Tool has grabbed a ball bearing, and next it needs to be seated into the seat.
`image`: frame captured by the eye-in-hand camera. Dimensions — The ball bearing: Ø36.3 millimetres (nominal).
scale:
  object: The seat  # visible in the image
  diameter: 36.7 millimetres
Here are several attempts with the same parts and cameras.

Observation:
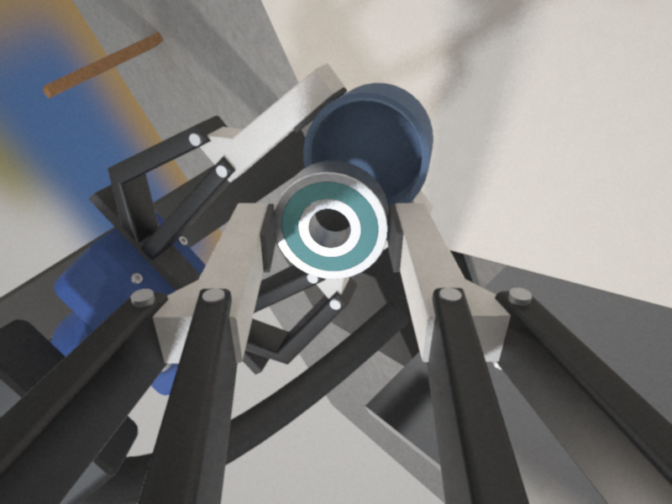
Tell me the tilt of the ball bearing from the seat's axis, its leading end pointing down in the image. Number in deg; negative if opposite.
-0.1
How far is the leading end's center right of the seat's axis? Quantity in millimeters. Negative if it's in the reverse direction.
-8.9
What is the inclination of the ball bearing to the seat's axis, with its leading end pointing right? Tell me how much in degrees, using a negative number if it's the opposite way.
-6.2
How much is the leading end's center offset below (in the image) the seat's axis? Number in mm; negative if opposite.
+17.8
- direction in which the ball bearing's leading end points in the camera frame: [0.13, -0.45, 0.88]

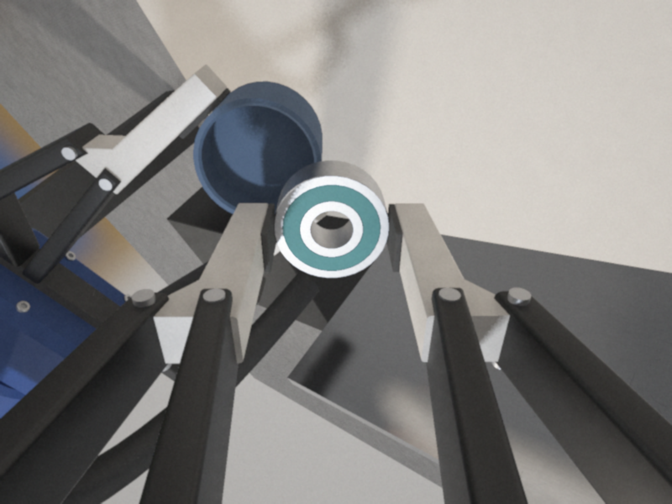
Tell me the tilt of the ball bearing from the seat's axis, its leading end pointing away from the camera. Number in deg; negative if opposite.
0.0
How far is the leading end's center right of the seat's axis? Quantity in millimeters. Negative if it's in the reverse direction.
+26.5
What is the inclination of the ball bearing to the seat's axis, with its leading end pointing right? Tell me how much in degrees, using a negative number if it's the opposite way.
0.0
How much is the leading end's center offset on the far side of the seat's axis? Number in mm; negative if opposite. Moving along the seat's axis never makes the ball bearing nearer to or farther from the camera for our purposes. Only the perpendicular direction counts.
+10.8
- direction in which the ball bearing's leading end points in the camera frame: [-0.01, -0.52, 0.86]

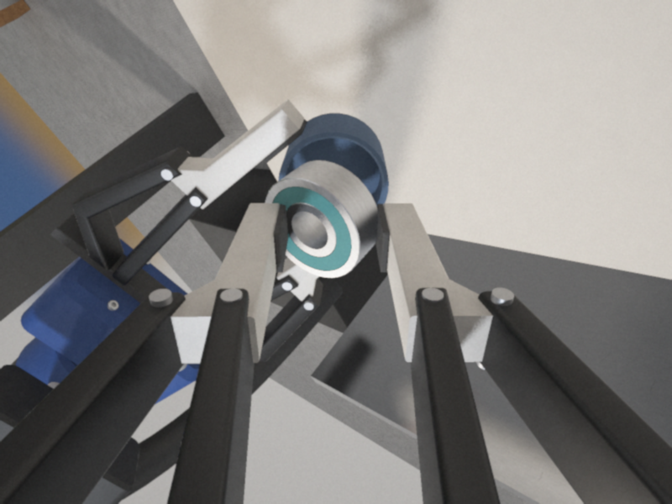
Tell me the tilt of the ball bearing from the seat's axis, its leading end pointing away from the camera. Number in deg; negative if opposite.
-9.6
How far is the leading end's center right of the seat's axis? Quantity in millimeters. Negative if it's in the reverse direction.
0.0
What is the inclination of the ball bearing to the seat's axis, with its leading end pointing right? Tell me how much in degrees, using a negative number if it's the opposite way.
+29.9
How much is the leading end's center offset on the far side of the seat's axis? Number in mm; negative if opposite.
-0.2
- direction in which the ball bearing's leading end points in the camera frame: [0.53, -0.53, 0.67]

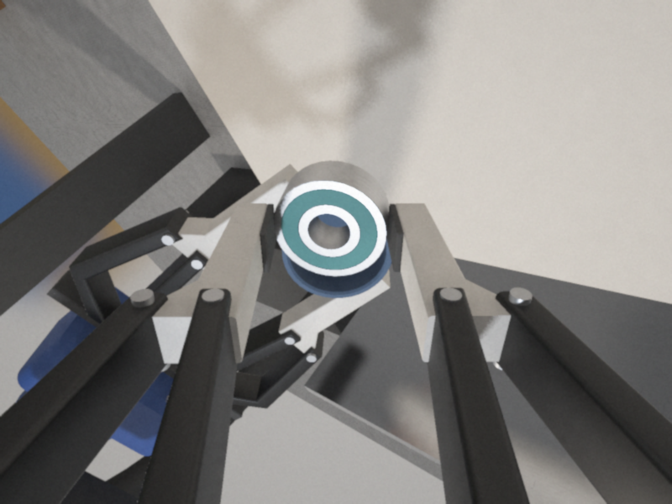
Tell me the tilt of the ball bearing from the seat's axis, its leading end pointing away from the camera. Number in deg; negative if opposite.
-5.1
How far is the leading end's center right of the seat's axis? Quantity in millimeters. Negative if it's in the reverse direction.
-0.3
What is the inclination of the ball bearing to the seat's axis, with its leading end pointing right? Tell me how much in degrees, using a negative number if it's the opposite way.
+9.8
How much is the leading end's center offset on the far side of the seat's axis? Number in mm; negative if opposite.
-21.5
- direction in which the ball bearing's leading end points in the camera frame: [0.16, -0.60, 0.79]
